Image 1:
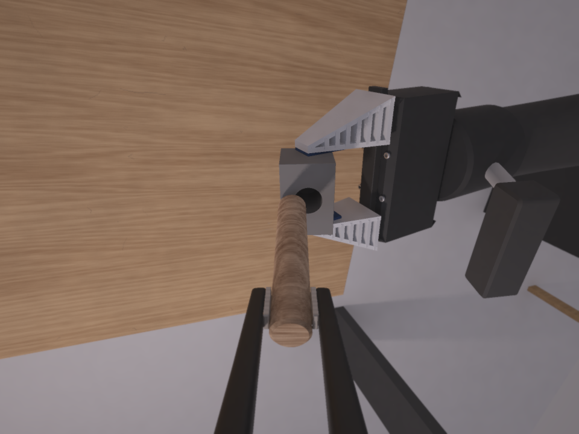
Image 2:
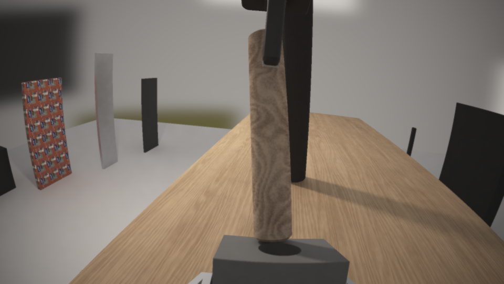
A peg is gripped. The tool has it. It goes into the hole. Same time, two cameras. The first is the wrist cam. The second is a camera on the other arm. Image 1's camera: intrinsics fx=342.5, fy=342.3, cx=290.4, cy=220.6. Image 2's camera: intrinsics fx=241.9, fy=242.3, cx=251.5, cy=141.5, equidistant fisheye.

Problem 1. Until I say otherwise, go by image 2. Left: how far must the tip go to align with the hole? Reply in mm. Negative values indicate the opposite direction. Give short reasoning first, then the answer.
Tip at x=272, y=237, hole at x=279, y=248
Gap along the axis ≈ 2.1 mm
Pushed straight in, it lands at x=272, y=241
Its miss has a component of 7.9 px left
Scale that way ≈ 2.26 px/mm
Offset = 7.9 / 2.26 = 3.5 mm
Final answer: -3.5
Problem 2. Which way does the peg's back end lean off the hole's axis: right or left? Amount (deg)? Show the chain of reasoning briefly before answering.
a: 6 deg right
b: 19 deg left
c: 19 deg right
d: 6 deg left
Tip at x=272, y=237
50 mm back along its center line: x=269, y=129
If it were straight, that would be at x=280, y=130
The difference has a component of 10.4 px left
At about 2.16 px/mm, that's 10.4 / 2.16 = 4.8 mm
Its back end leans asin(4.8 / 50) = 6° that way, so its tip points right
Final answer: d
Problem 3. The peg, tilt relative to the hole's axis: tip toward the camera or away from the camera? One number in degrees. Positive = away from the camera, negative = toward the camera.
+1
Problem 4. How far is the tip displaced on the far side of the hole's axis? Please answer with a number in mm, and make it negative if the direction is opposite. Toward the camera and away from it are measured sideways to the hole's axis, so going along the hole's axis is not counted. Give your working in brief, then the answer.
Image 2: tip at x=272, y=237, hole at x=279, y=248
Image 1: tip at x=292, y=205, hole at x=308, y=200
Let g be the gap along the axis, d the offset away from image 2's camera, and s the offset to the right in image 2
s ≈ -3.5 mm
In image 2 it looks 5.0 mm out along the axis: 0.95 g + 0.3 d + 0.01 s = 5.0
In image 1 it looks -10.5 mm across the axis (right is positive): -0.98 d + 0.2 s = -10.5
Solving: g = 2.1 mm, d = 10.0 mm
Final answer: +10.0
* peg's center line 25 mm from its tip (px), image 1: x=291, y=228
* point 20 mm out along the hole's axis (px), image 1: x=309, y=215
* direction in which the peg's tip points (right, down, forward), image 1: [0.01, -0.56, 0.83]
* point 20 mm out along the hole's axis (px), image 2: x=283, y=202
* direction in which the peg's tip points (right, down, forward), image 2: [0.03, 0.99, -0.12]
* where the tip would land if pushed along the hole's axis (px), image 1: x=292, y=204
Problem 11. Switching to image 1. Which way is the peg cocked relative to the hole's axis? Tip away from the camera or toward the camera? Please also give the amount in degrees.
toward, 6 deg
